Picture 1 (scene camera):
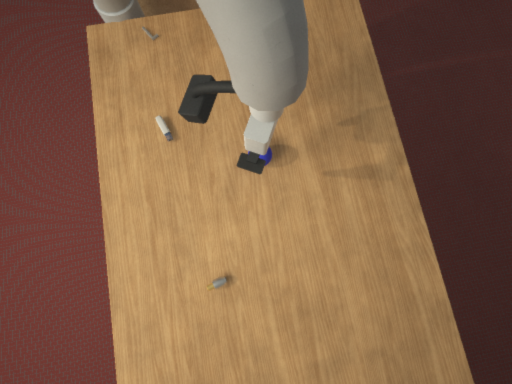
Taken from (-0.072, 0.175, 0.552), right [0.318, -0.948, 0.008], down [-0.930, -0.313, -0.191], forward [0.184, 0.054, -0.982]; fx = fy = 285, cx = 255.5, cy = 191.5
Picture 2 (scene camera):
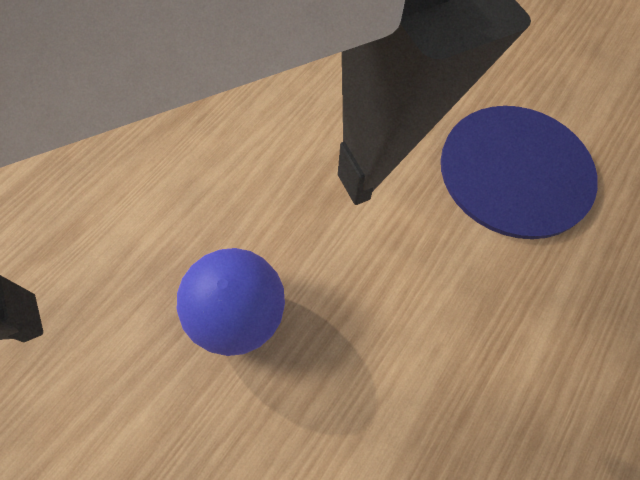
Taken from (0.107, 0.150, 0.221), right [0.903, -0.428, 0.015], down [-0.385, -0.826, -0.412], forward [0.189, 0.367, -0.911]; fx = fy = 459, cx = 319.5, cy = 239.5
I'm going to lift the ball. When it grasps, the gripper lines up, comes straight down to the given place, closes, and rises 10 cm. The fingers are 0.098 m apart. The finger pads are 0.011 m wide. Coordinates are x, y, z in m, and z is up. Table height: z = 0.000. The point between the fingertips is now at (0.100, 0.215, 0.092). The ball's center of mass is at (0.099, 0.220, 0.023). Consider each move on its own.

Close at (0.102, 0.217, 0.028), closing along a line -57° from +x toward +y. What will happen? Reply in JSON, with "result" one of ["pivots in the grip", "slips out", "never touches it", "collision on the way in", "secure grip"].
{"result": "secure grip"}

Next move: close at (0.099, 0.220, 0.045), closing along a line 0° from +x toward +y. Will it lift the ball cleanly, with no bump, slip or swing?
No.

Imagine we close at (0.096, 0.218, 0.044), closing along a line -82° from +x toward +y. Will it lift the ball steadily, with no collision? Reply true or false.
false

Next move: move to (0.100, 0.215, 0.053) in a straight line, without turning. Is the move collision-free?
Yes

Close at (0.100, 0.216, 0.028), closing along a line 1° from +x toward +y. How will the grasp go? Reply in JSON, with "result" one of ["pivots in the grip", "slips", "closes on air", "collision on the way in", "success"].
{"result": "success"}
